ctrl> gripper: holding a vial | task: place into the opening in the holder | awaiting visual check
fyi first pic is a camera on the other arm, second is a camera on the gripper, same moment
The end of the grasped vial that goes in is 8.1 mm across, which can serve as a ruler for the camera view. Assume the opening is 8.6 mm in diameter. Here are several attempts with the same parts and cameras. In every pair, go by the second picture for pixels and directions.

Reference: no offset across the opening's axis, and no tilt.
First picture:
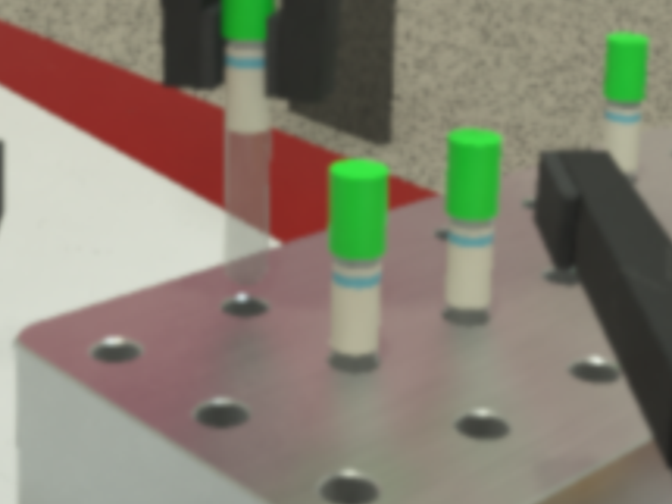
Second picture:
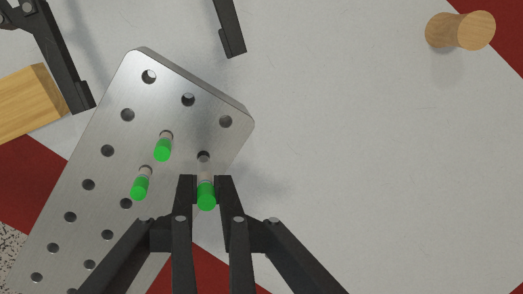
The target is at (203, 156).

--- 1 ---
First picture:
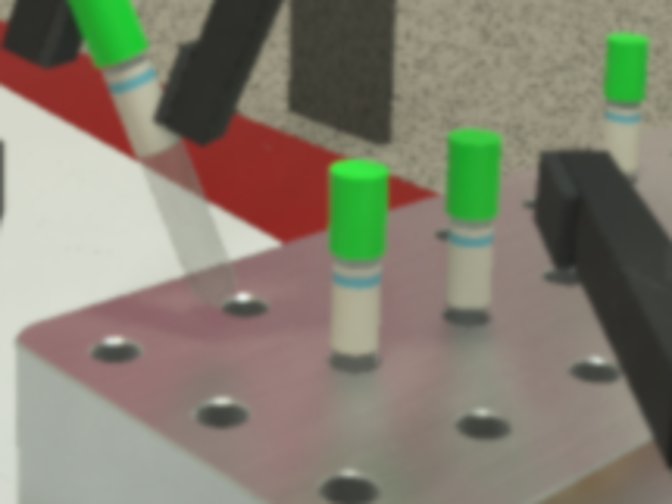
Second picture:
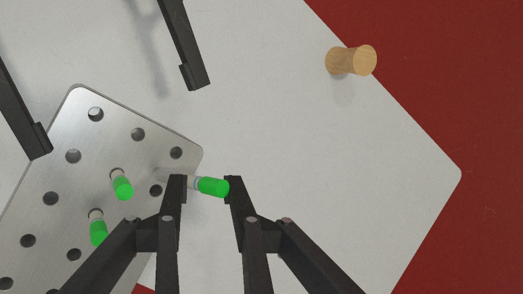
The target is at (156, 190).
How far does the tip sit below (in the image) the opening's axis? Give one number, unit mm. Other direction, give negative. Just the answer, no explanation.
-14

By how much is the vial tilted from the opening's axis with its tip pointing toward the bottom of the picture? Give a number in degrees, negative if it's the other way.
6

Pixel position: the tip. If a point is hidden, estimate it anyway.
(157, 174)

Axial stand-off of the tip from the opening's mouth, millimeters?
7 mm

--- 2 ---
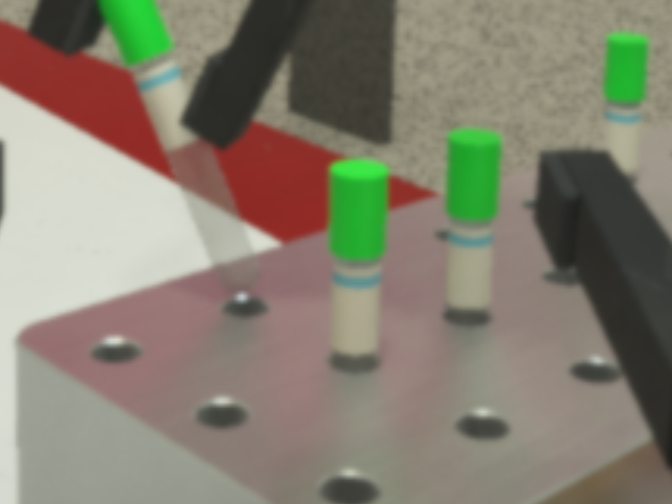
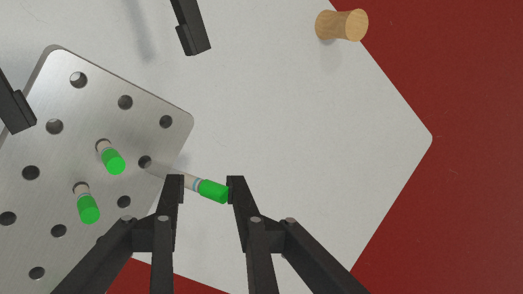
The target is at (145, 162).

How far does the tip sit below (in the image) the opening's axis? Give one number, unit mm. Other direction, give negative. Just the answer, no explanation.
1

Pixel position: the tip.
(146, 165)

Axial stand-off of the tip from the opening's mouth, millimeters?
2 mm
